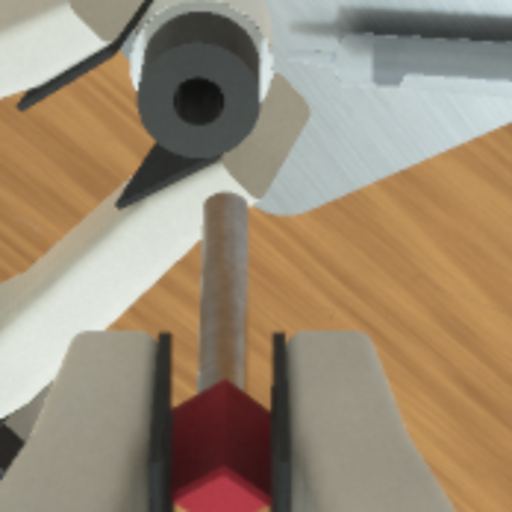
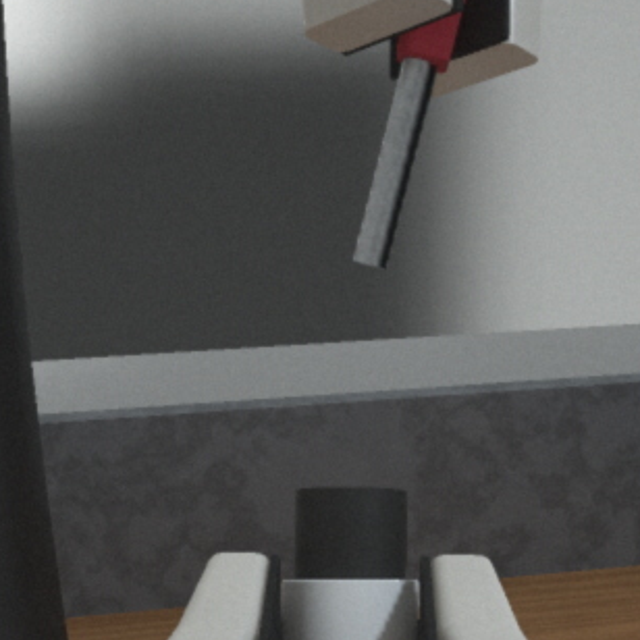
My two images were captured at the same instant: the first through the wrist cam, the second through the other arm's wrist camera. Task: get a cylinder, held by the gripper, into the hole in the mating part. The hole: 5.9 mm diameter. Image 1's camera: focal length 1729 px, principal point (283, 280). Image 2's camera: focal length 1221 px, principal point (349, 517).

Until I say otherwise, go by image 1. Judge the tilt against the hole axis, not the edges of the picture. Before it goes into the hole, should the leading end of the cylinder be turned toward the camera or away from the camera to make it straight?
away

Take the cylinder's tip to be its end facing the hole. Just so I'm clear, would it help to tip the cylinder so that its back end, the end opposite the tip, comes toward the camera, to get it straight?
Yes

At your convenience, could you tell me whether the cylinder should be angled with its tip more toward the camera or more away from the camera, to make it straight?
Away

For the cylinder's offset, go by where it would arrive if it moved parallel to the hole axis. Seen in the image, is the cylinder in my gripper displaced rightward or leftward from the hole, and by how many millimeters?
Rightward, 4 mm
